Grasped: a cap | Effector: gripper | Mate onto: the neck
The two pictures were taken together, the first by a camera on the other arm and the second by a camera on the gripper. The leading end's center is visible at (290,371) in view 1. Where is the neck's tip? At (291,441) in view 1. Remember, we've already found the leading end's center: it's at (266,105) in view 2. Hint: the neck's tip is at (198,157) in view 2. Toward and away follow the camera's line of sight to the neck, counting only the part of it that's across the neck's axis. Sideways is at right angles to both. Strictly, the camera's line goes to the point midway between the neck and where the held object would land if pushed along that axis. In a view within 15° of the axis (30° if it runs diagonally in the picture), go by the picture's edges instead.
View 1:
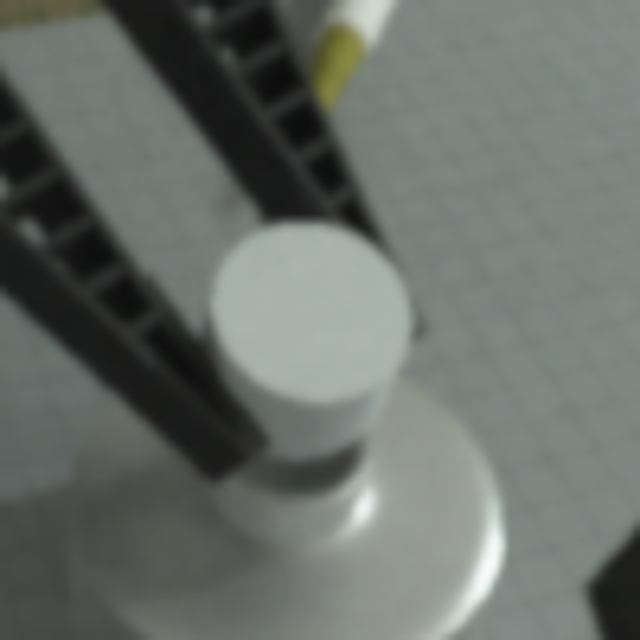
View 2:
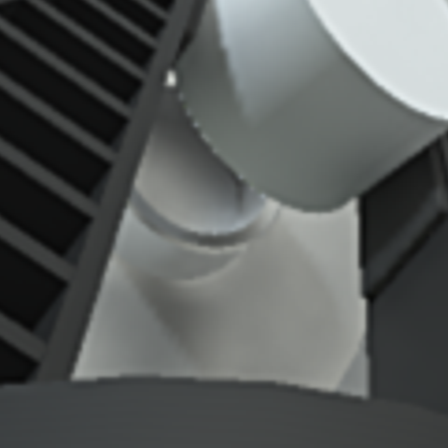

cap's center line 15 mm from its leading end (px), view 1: (306,325)
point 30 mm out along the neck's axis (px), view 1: (305,308)
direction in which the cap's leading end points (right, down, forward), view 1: [-0.15, 0.56, 0.82]
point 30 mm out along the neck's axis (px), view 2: (319,38)
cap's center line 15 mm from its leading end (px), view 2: (355,32)
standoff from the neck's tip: 17 mm
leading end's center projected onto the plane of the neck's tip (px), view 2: (203,166)
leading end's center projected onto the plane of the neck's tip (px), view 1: (282,442)
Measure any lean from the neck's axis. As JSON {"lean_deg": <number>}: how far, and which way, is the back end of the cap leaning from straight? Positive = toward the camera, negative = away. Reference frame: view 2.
{"lean_deg": -17}
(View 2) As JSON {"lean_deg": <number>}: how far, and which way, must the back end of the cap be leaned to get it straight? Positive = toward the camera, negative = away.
{"lean_deg": 17}
